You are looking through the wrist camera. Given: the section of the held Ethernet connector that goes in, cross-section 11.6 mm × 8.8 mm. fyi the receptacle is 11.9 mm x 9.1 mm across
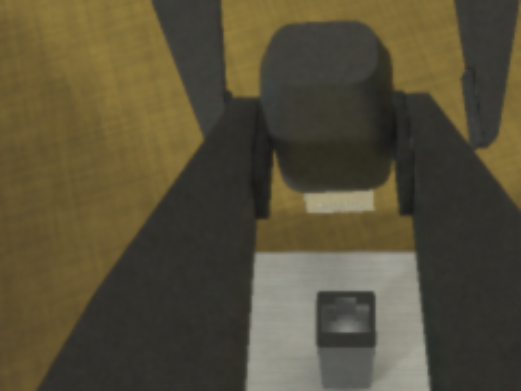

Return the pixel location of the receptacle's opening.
(345, 318)

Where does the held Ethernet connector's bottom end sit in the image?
(340, 195)

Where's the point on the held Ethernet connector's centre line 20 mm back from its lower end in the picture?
(334, 144)

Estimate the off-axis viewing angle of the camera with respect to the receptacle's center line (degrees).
15

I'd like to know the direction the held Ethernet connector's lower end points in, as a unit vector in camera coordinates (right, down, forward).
[0.06, 0.47, 0.88]

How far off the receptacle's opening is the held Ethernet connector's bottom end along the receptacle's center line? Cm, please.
Unclear when looking along the axis: about 5.50 to 7.80 cm. A side view would help.

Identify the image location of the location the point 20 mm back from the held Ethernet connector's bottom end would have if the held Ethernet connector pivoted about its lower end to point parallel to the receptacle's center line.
(339, 144)

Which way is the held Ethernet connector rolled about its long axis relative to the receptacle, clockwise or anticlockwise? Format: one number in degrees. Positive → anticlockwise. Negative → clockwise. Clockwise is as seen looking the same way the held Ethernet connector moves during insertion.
+1

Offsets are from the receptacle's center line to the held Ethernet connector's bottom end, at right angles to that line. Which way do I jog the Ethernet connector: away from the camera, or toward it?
toward

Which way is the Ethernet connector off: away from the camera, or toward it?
away

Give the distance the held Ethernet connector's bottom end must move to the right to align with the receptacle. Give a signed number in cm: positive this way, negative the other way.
+0.07

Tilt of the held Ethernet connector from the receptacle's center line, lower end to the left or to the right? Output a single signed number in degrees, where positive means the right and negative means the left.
+2

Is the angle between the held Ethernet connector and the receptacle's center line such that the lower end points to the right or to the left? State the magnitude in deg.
2 deg right
